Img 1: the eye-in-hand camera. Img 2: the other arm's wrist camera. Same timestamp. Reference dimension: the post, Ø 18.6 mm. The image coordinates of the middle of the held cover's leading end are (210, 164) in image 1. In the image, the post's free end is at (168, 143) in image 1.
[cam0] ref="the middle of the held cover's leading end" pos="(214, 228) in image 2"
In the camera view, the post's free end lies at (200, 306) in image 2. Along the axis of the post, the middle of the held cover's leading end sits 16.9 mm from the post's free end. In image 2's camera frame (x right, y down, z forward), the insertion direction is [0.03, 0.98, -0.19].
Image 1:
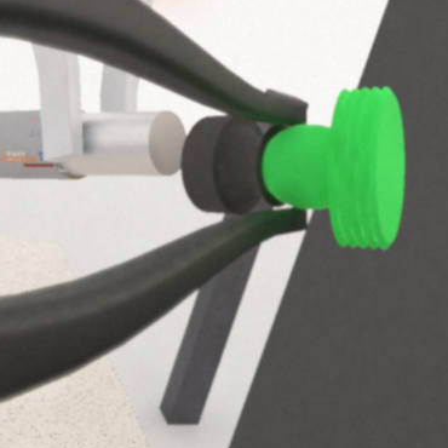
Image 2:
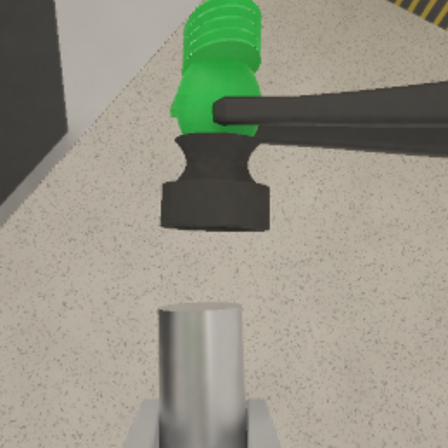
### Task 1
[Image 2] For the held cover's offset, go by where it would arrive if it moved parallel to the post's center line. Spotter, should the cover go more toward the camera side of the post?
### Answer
Yes
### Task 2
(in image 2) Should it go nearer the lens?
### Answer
Yes
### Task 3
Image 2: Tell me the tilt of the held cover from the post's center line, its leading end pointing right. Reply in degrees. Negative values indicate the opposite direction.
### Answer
-3.6
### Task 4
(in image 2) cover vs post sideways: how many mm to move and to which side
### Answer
4 mm, left
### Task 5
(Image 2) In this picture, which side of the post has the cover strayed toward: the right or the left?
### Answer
It has strayed toward the right.
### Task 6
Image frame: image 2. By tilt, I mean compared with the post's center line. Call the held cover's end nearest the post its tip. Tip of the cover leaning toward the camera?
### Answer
Yes
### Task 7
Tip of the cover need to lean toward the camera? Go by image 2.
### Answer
No
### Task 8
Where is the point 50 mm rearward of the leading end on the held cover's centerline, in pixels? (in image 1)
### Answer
(382, 168)
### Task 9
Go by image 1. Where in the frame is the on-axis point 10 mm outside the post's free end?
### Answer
(198, 142)
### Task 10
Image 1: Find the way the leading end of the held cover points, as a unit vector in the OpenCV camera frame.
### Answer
[-0.90, -0.02, 0.44]
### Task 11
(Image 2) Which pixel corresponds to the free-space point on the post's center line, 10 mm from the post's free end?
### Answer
(198, 260)
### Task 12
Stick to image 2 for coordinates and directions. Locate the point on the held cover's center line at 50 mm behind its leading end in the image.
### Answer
(221, 31)
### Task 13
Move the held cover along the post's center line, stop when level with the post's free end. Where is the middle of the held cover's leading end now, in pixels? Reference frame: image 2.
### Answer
(217, 302)
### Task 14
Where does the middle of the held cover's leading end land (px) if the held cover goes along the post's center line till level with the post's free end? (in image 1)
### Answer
(158, 164)
